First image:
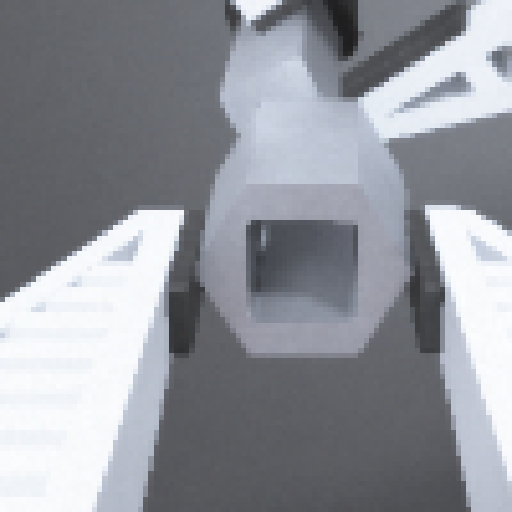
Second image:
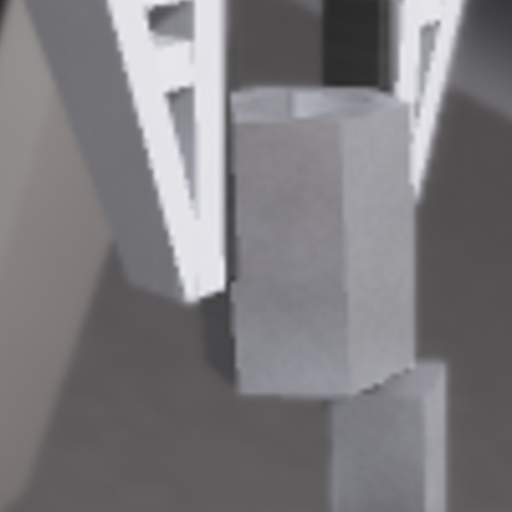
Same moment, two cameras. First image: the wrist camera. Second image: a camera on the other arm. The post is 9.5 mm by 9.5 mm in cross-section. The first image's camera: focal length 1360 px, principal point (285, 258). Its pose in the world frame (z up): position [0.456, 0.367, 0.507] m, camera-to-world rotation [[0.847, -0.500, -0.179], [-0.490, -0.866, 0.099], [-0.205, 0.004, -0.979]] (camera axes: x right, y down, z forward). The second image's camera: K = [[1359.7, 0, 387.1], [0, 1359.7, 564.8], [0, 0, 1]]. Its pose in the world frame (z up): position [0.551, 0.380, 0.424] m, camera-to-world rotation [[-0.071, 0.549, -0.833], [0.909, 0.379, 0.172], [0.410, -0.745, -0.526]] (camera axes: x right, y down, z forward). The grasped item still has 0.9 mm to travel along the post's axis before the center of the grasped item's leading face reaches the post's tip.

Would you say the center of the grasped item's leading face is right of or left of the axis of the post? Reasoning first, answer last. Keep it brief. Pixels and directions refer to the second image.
Leading end at (309, 365), post at (386, 376)
Gap along the axis ≈ 0.9 mm
Pushed straight on, it lands at (310, 374)
Its miss has a component of 75.9 px left
Scale that way ≈ 10.94 px/mm
Offset = 75.9 / 10.94 = 6.9 mm
Final answer: Left
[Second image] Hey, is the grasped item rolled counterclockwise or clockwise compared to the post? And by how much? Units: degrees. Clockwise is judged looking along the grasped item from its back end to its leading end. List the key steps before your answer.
Across its leading end, its midline runs from (240, 349) to (384, 382)
Matched to the post, that would run from (220, 361) to (400, 369)
So it's rolled about 25° clockwise
Final answer: 25 degrees clockwise
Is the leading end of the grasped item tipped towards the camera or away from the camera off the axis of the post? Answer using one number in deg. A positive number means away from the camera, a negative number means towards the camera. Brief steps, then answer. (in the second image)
If it were straight, the grasped item would be seen about 70° from end-on
It's seen about 70° from end-on
Its back end leans 70 - 70 = 0°
Final answer: 0
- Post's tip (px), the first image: (279, 115)
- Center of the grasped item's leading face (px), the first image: (310, 175)
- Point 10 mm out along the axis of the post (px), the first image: (274, 149)
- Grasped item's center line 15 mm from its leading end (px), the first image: (305, 235)
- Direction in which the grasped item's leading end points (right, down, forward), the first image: [0.05, -0.42, 0.90]
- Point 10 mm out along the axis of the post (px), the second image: (383, 268)
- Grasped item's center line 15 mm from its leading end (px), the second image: (301, 200)
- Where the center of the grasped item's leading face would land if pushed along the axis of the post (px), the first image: (310, 172)
